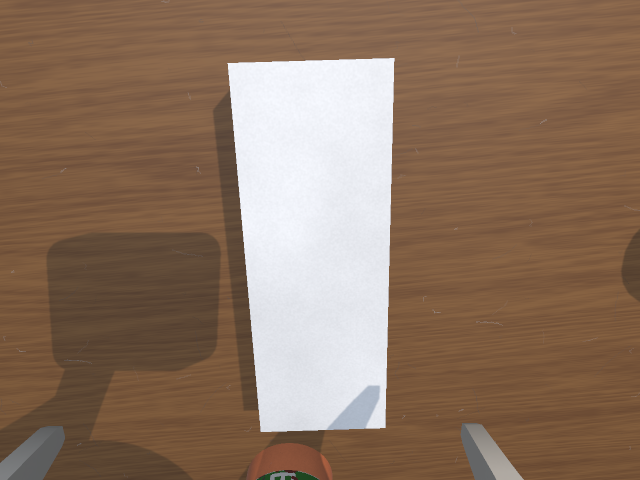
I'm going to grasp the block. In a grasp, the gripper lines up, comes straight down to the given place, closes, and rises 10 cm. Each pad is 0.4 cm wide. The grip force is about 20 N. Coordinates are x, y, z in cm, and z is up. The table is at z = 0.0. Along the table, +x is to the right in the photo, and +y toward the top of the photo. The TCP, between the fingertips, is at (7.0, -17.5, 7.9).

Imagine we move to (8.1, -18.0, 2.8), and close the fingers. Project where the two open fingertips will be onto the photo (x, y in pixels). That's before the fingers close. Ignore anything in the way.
(184, 332) and (447, 331)

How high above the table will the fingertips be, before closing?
2.8 cm

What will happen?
It's held firmly, and lifts cleanly.

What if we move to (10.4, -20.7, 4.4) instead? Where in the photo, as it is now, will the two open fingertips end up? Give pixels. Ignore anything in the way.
(247, 432) and (521, 430)
